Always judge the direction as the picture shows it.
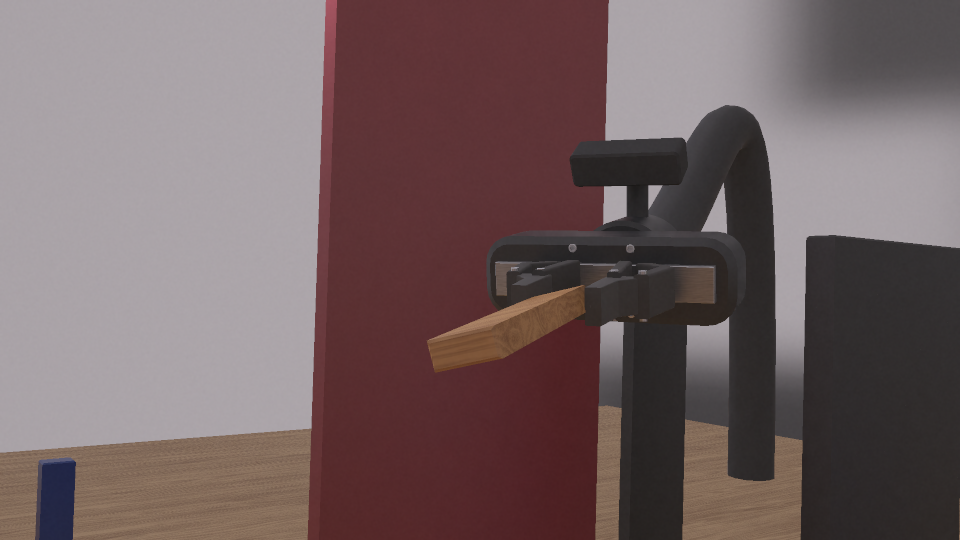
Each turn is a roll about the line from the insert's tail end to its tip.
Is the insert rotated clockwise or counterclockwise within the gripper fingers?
Counterclockwise
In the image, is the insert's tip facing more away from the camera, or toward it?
Toward
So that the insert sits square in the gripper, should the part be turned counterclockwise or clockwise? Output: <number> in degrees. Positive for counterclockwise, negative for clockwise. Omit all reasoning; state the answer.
-14
